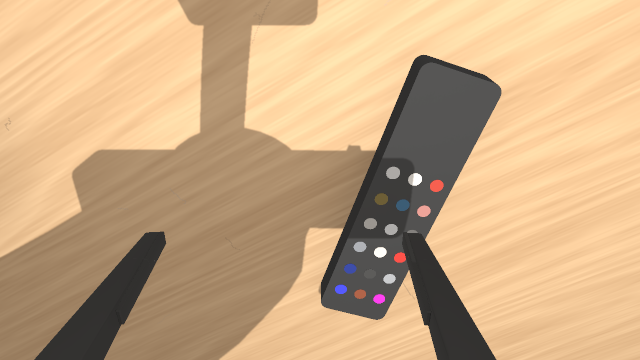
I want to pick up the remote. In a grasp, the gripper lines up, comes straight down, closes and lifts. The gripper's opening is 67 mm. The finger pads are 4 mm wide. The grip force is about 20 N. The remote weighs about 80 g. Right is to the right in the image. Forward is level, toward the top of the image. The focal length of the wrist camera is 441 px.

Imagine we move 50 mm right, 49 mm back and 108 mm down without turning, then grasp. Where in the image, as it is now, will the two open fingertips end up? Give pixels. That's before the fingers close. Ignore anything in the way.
(331, 196) and (452, 196)

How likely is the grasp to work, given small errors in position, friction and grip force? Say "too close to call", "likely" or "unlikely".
likely

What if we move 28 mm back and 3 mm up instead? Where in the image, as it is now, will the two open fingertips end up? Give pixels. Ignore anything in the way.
(177, 317) and (396, 318)

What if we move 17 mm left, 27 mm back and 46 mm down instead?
(169, 225) and (335, 226)

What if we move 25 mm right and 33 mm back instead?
(261, 323) and (472, 324)
